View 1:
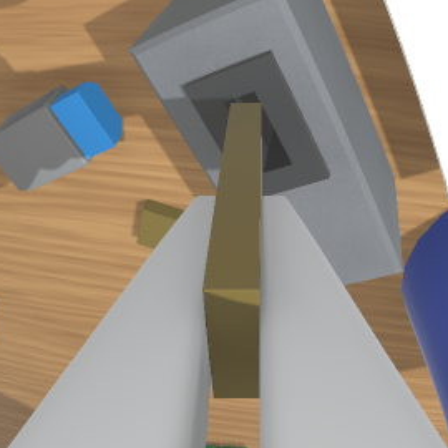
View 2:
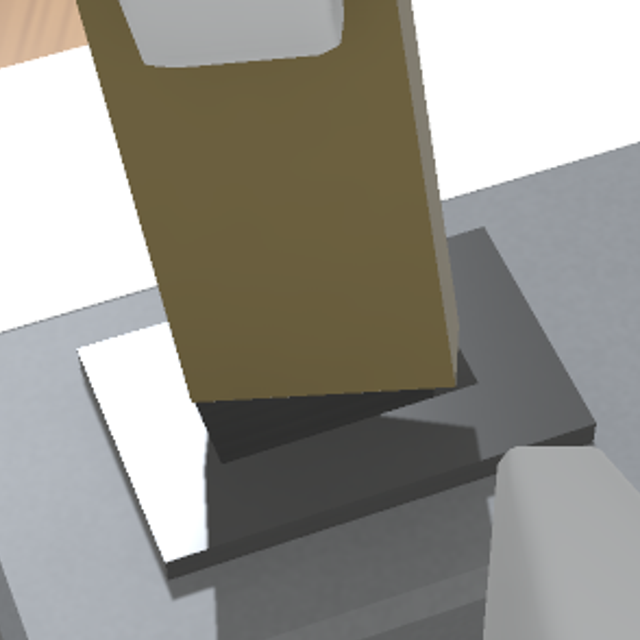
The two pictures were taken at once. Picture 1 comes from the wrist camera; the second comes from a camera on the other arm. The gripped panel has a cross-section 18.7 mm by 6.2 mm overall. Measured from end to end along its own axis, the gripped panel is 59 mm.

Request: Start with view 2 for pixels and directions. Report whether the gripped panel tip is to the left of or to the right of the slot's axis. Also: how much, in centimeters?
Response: left, 0.1 cm

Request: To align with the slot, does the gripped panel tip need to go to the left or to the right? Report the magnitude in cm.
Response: right, 0.1 cm

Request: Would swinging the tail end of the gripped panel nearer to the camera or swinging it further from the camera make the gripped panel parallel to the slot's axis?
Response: nearer

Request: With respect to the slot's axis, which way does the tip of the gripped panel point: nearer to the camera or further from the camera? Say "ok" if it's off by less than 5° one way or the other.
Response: nearer

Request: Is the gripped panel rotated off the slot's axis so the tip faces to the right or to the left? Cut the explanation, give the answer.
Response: right

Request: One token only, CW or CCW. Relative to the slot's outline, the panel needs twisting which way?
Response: CCW

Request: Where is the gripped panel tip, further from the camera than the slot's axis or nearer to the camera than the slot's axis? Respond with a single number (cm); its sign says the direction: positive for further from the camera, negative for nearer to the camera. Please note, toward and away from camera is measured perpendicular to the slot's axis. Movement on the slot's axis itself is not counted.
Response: -0.2

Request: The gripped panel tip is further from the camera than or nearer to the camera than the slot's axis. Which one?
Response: nearer

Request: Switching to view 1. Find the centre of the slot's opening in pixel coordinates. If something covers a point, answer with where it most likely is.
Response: (259, 134)

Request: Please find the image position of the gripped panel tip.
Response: (246, 144)

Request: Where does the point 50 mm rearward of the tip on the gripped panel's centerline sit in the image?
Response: (236, 300)

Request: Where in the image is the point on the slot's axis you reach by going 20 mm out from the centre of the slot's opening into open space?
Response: (244, 190)

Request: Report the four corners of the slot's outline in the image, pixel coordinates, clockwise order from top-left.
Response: (223, 102), (254, 91), (292, 164), (263, 173)

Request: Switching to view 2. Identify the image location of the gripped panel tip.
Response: (325, 365)

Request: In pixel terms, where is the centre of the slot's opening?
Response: (333, 385)

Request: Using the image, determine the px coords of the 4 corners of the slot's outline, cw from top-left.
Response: (187, 387), (439, 310), (478, 383), (221, 464)

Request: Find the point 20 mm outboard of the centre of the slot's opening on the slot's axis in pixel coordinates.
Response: (331, 195)

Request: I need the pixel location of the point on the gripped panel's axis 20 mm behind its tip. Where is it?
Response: (276, 138)

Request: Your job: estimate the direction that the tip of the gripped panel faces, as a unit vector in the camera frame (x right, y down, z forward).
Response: [0.17, 0.64, 0.75]

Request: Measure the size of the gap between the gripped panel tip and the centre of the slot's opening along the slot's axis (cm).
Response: 0.5 cm

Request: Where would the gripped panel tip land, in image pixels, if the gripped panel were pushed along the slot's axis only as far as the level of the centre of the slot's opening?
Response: (326, 407)

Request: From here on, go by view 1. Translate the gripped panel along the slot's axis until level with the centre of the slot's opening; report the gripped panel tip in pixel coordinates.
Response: (249, 132)

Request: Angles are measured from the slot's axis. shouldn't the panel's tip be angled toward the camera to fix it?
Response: yes

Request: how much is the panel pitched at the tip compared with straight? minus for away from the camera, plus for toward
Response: -10.6°

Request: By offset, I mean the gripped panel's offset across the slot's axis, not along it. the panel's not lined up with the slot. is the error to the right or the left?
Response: to the left

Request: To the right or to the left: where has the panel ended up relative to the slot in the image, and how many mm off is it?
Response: To the left, 2 mm
